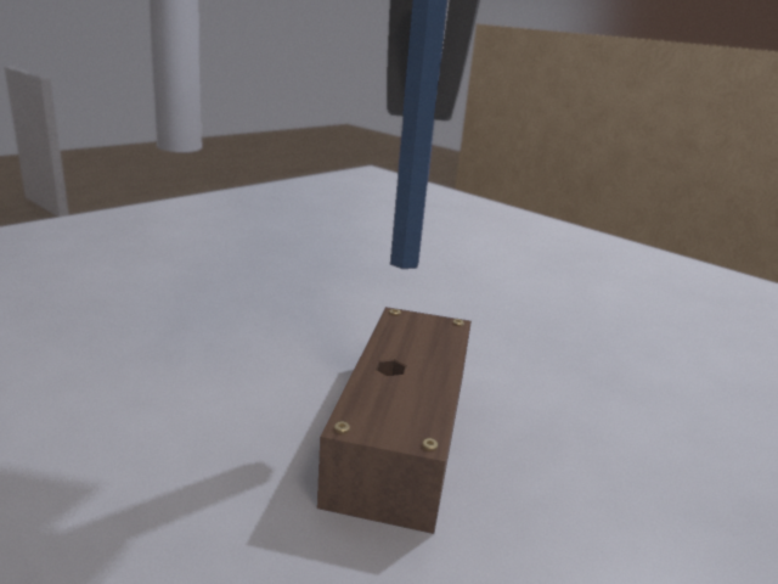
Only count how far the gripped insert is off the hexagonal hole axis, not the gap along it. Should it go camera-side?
Yes.

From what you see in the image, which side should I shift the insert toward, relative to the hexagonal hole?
The left

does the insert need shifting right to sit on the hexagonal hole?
no
